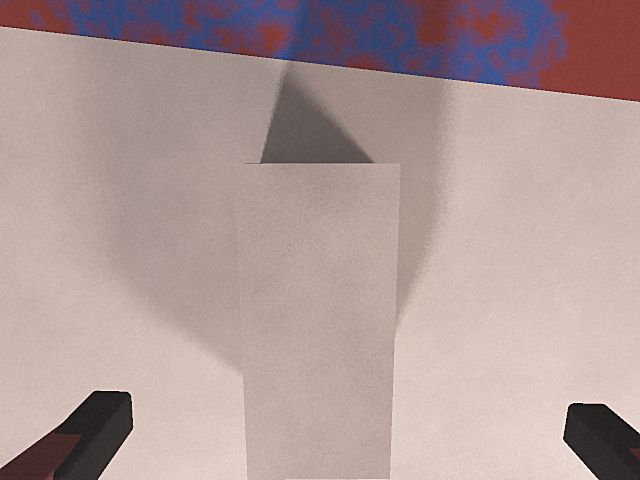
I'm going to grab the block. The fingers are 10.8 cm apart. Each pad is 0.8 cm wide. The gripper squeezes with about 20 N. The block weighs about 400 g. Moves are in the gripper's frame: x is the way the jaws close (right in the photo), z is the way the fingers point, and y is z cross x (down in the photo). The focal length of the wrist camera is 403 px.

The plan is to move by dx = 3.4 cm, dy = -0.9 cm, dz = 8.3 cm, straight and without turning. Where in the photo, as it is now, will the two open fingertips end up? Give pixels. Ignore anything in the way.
(292, 282) and (532, 289)

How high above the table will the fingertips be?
2.9 cm

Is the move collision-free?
No.
